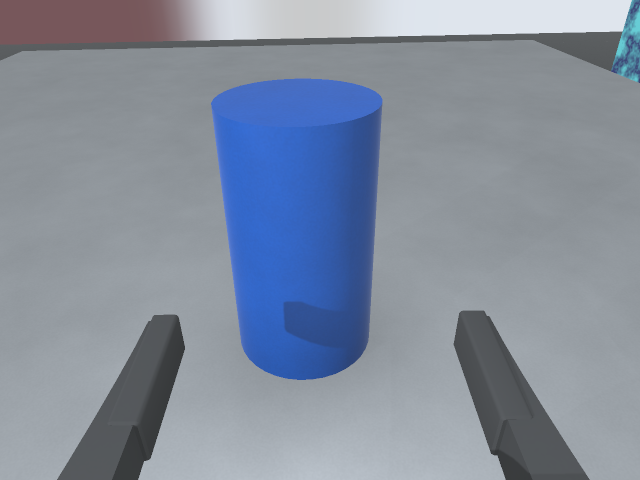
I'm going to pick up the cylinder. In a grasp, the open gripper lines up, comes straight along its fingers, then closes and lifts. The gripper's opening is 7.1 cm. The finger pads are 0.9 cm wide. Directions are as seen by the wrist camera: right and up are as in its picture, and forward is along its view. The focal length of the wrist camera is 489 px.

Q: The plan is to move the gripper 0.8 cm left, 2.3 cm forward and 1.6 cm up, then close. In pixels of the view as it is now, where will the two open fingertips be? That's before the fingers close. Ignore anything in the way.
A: (177, 267) and (409, 263)

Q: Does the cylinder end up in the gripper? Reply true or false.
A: false

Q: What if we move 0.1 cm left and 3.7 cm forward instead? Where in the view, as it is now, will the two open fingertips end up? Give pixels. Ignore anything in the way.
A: (211, 312) and (423, 309)
